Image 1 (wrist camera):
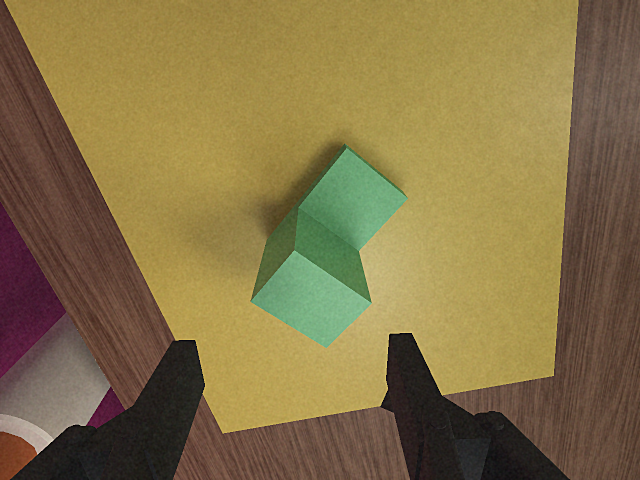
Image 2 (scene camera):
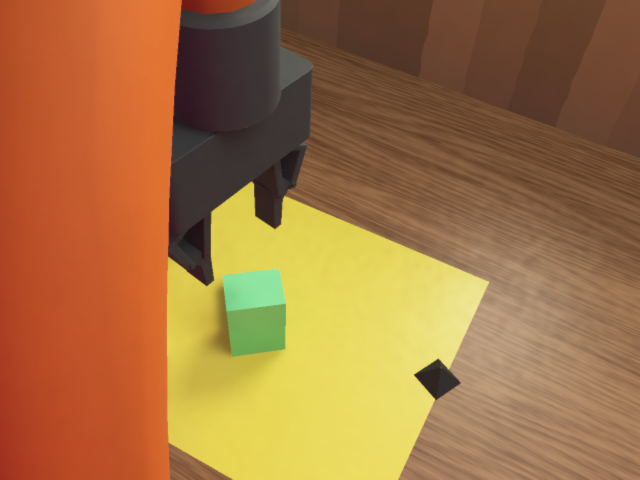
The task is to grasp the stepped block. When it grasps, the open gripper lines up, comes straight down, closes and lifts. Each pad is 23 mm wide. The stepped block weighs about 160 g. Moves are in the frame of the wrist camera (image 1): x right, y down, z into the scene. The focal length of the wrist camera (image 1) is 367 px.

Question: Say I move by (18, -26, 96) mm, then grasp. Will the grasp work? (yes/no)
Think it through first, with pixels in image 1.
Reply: Open fingertips: (279, 271) and (388, 267)
Their height above the table: 30 mm
Way in: a finger hits the stepped block at (270, 296).
Answer: no

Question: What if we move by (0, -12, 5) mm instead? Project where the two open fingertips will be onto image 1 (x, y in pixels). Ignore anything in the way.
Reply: (204, 328) and (385, 323)

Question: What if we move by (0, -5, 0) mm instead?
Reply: (200, 351) and (387, 345)
